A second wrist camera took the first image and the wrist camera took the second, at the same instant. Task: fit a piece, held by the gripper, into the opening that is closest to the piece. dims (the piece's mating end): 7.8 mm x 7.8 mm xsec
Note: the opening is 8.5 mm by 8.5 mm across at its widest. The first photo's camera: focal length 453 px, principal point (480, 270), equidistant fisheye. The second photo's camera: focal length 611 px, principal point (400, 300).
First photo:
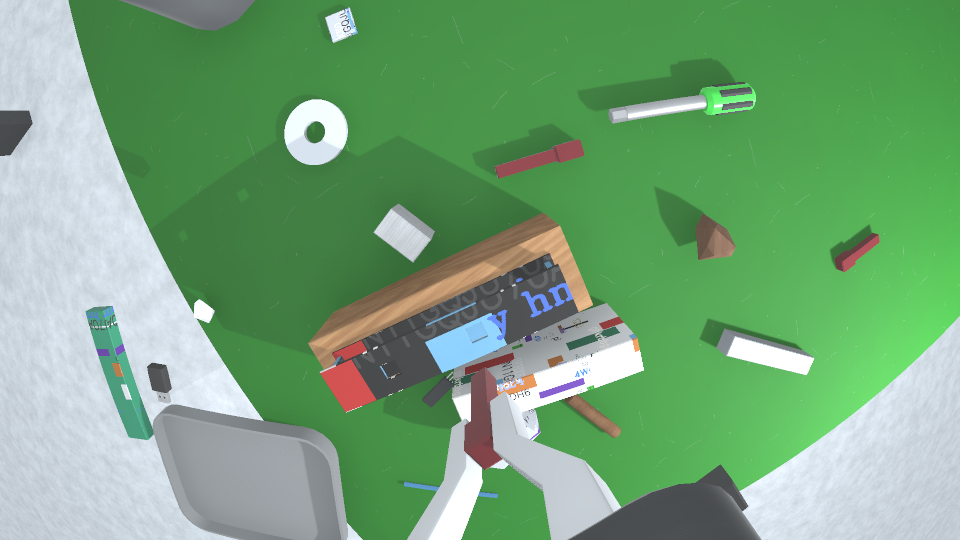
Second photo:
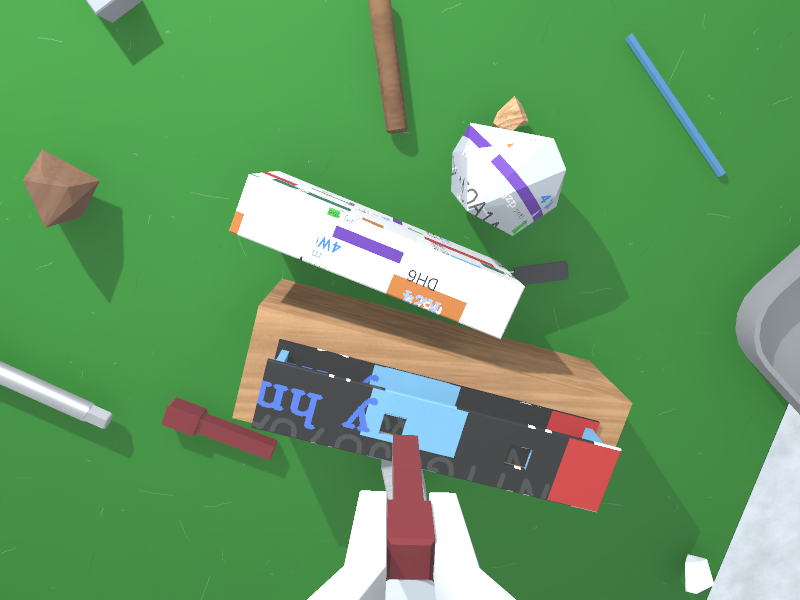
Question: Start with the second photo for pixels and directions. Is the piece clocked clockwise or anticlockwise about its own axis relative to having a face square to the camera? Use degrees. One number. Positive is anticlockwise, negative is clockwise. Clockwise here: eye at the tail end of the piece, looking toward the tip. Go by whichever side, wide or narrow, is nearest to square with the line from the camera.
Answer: -5

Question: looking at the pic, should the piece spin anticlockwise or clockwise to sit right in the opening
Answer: clockwise

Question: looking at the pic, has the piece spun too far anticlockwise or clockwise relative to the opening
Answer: anticlockwise

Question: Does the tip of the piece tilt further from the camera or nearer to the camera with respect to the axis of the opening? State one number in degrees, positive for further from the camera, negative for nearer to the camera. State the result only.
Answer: -1

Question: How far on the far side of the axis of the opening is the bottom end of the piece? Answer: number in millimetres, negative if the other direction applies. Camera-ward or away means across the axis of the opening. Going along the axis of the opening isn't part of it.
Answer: -7.7
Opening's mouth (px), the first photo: (476, 332)
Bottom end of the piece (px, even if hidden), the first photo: (483, 377)
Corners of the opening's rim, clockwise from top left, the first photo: (464, 329), (480, 321), (487, 336), (472, 343)
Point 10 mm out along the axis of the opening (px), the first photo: (476, 340)
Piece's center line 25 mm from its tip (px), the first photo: (485, 406)
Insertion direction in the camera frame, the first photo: [-0.02, -0.25, 0.97]
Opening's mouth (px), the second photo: (393, 426)
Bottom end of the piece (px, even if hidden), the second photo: (404, 445)
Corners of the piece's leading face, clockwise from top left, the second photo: (394, 435), (416, 436), (415, 455), (393, 454)
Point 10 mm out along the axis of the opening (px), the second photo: (393, 438)
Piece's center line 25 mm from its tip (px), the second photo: (406, 488)
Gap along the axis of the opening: 31.4 mm
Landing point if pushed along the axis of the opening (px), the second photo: (402, 406)
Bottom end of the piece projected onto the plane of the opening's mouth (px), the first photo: (481, 348)
